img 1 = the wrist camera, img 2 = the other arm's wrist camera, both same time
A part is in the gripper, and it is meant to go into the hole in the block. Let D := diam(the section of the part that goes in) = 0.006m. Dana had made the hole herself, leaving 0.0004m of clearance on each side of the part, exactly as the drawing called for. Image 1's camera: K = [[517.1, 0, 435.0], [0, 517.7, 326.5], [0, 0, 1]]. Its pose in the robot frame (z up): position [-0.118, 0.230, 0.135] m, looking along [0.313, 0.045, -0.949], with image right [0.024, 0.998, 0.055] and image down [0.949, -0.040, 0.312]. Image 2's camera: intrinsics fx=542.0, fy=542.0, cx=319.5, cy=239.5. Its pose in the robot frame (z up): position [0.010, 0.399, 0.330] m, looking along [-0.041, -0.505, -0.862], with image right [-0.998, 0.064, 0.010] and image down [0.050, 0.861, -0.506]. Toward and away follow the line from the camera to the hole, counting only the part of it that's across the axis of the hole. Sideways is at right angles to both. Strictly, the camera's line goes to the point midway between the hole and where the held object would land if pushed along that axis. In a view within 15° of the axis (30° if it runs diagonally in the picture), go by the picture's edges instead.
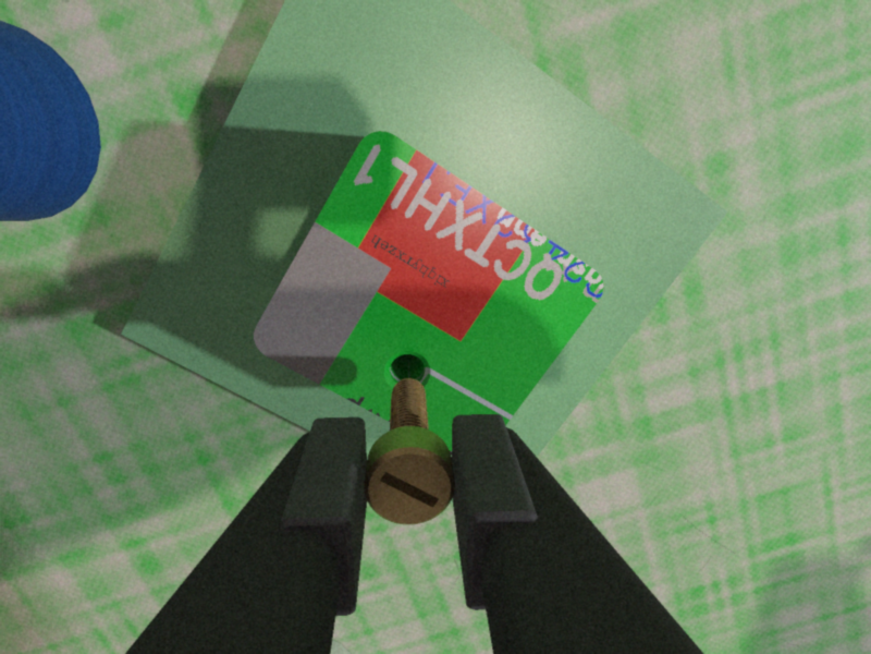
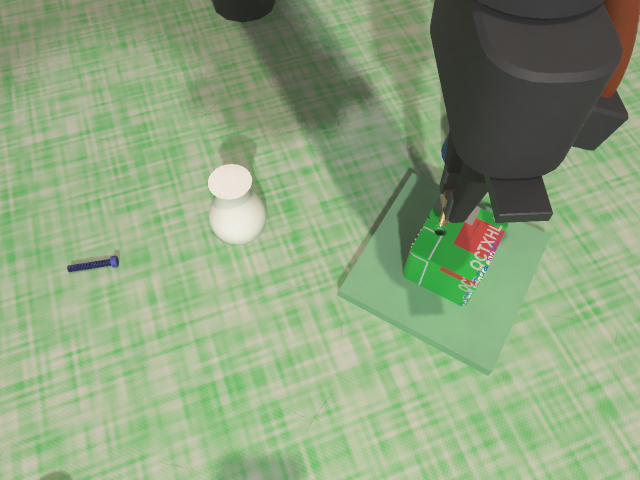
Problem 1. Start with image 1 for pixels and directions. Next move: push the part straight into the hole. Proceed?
Yes. It's lined up and straight, so push it straight in.
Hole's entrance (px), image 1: [407, 372]
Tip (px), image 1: [408, 393]
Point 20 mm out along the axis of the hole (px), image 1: [407, 423]
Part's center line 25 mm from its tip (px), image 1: [409, 477]
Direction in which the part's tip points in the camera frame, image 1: [-0.06, -0.31, 0.95]
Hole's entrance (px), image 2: [440, 230]
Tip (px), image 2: [443, 222]
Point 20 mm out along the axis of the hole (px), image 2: [447, 212]
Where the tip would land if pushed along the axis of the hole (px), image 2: [440, 230]
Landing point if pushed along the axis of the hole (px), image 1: [408, 372]
